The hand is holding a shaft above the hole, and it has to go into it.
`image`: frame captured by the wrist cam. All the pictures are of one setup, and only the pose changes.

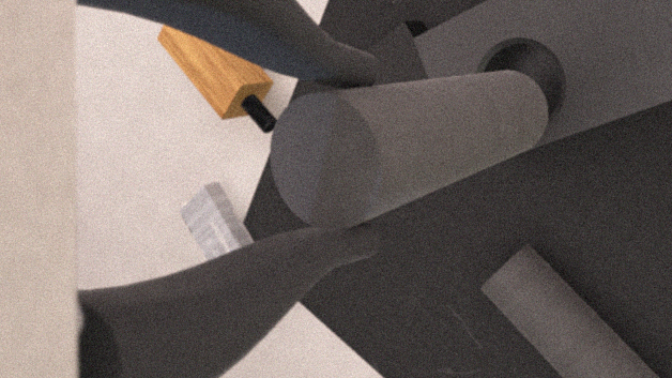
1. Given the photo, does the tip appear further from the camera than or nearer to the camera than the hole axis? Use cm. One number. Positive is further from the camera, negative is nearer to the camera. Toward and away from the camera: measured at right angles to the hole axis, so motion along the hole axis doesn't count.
0.2
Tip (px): (506, 113)

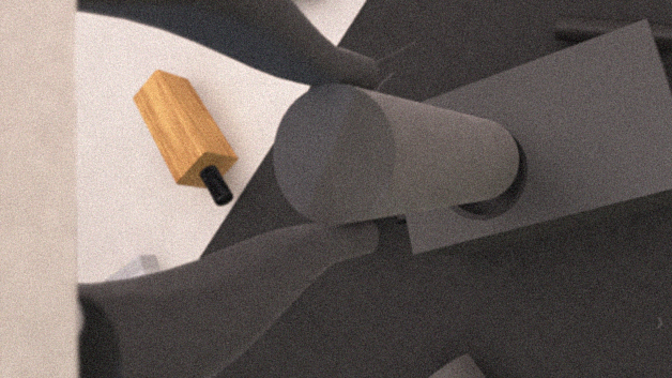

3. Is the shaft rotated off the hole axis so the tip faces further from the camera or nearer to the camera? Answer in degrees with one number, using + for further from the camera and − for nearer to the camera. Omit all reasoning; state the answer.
6

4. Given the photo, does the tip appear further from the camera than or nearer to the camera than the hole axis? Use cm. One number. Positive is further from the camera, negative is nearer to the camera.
0.1
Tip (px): (478, 159)
